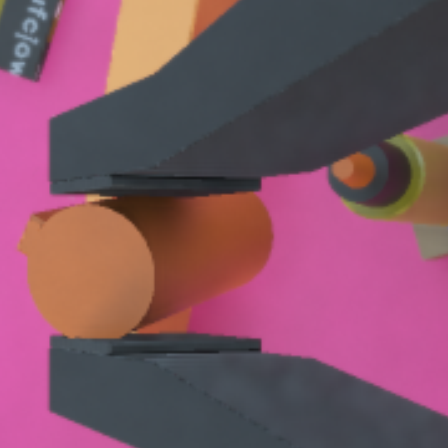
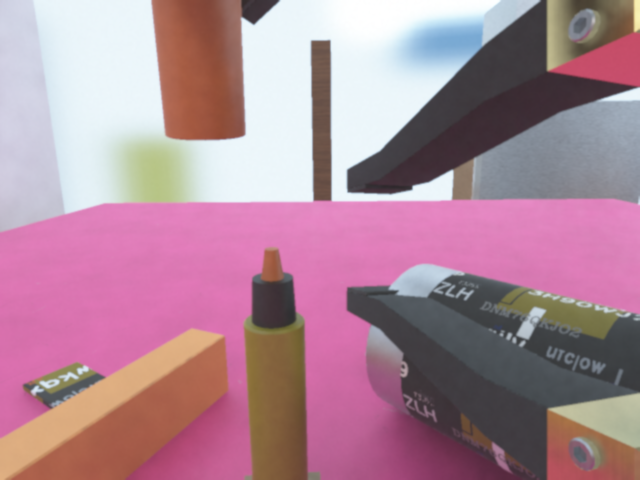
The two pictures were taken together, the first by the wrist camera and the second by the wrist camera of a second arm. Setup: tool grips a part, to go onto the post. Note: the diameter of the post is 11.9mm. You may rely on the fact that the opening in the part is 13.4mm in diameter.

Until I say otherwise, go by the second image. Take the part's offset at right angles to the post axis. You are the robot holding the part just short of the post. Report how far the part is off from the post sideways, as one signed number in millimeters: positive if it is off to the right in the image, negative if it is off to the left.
-14 mm

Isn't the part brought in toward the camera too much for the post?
Yes

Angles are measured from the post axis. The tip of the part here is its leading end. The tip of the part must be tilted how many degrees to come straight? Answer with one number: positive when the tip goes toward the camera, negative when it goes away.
+8°

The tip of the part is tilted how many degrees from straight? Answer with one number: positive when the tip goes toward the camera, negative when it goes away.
-8°

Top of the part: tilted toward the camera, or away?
Toward
